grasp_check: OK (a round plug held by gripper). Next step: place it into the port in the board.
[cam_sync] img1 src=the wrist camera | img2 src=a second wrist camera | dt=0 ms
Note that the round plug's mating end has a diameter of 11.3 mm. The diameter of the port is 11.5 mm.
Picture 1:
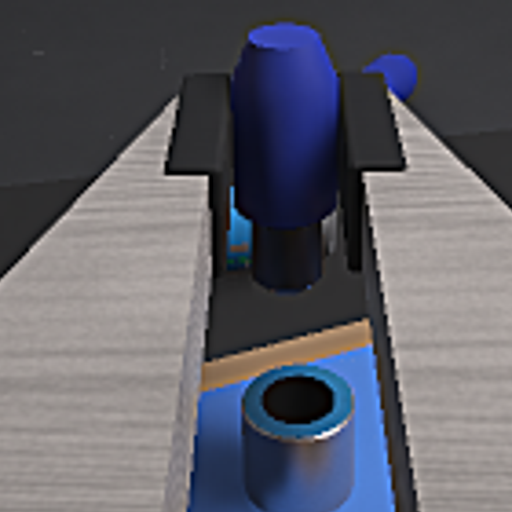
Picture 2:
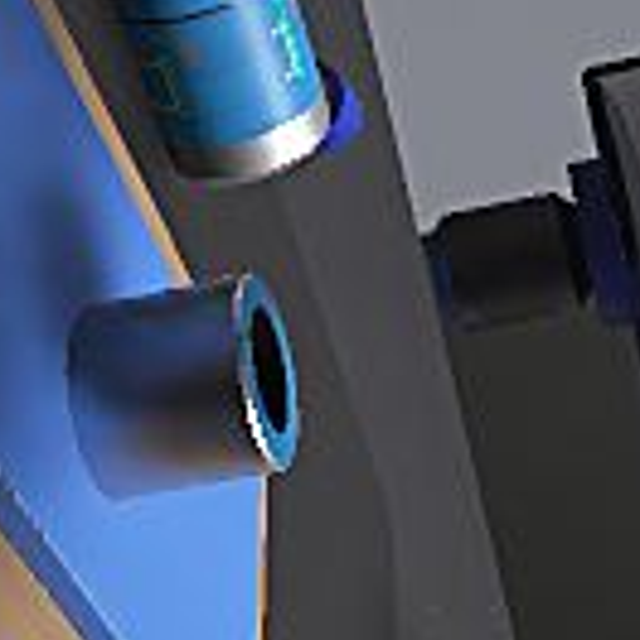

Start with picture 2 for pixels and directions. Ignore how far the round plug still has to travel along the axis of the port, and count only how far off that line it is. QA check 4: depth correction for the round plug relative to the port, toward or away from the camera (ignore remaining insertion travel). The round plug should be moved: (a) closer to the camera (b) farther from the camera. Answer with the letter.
a
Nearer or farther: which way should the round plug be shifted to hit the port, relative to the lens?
Nearer
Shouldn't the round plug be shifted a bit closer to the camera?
Yes
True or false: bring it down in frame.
True
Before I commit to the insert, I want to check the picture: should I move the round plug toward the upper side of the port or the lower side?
Move it toward the lower side in the picture.
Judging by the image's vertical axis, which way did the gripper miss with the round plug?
Up
